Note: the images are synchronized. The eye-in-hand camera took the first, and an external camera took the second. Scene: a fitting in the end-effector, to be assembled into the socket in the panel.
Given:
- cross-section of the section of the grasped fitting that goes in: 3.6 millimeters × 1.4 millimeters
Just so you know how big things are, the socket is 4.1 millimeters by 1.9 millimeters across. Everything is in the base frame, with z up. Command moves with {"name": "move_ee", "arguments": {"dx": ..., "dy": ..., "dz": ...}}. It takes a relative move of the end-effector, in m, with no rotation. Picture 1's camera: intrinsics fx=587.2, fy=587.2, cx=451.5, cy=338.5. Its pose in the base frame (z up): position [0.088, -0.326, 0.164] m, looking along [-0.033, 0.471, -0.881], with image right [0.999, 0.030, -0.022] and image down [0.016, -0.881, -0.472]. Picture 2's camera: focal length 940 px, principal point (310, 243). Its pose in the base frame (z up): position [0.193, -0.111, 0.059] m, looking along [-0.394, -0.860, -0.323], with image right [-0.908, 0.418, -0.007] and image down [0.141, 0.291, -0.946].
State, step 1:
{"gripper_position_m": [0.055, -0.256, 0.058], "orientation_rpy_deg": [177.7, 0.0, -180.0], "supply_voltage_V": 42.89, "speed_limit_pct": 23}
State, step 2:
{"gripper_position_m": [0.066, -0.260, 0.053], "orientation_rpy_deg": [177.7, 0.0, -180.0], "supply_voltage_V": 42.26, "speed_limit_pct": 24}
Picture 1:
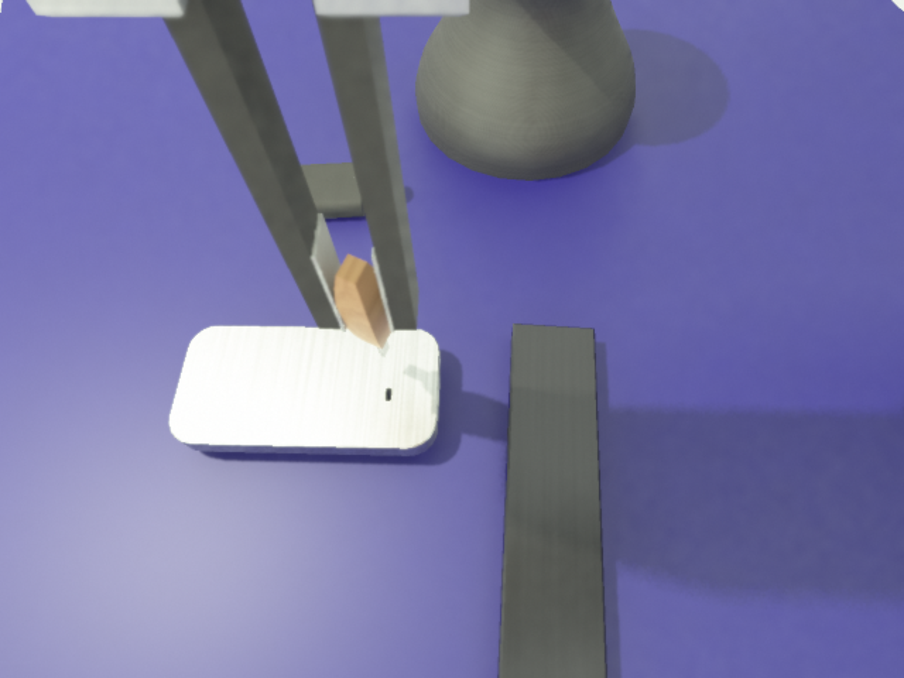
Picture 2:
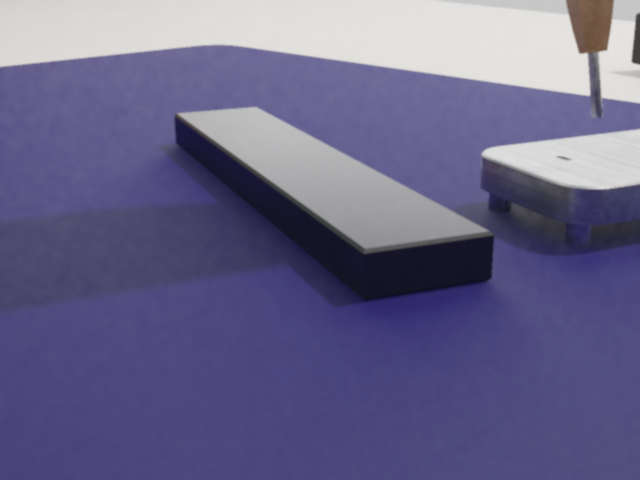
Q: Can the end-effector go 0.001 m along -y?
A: {"name": "move_ee", "arguments": {"dx": 0.000, "dy": -0.001, "dz": 0.000}}
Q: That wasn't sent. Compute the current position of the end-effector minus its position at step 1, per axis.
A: [0.011, -0.004, -0.005]
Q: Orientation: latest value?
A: [177.7, 0.0, -180.0]
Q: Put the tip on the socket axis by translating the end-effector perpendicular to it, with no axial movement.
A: {"name": "move_ee", "arguments": {"dx": 0.000, "dy": -0.008, "dz": 0.000}}
